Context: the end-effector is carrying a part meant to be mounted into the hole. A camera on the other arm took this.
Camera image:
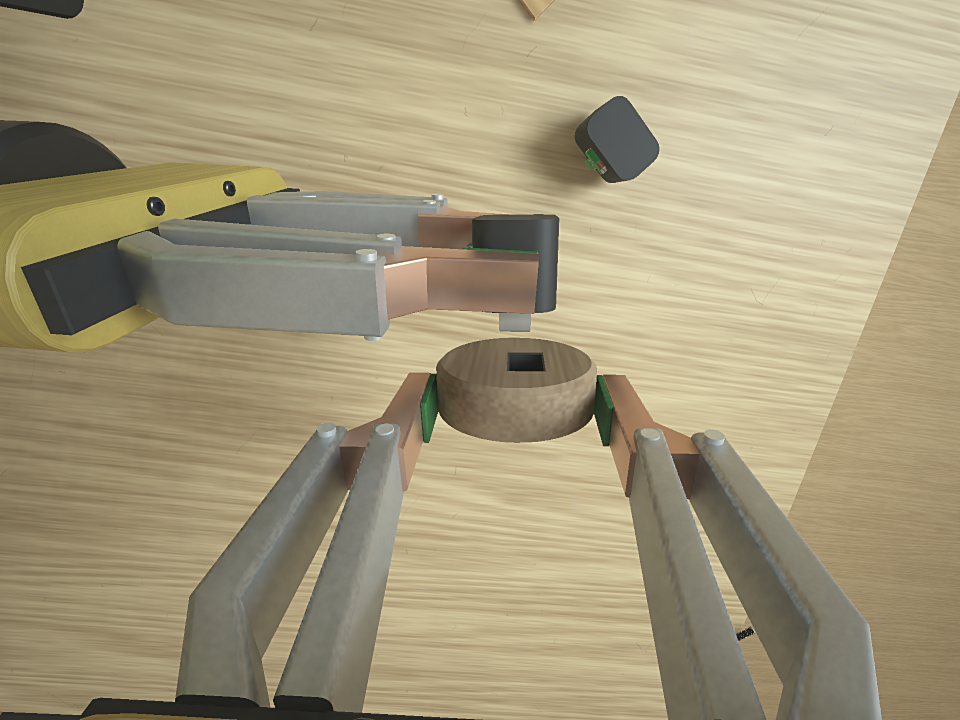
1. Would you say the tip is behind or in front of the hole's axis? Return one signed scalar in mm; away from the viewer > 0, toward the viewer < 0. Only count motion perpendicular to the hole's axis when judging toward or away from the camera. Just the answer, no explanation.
2.2

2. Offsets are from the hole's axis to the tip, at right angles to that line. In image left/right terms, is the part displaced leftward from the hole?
Yes

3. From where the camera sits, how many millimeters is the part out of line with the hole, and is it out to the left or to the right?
3.3 mm, to the left

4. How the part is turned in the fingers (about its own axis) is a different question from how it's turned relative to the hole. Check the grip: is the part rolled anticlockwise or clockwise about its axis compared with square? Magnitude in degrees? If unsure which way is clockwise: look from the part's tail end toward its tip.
0°

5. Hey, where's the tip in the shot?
[515, 325]

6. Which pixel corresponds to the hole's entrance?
[525, 361]

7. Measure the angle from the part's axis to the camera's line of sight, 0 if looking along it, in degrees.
75°

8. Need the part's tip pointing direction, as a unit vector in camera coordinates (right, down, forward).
[0.01, 0.95, 0.32]

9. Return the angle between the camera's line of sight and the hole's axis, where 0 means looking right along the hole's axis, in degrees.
70°

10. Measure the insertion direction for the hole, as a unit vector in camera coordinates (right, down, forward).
[0.01, 0.95, 0.32]

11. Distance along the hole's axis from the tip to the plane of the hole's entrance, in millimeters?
11.3 mm

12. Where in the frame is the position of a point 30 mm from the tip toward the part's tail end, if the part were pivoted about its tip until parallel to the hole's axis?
[516, 227]

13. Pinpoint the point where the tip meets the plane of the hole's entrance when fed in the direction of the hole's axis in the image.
[515, 358]
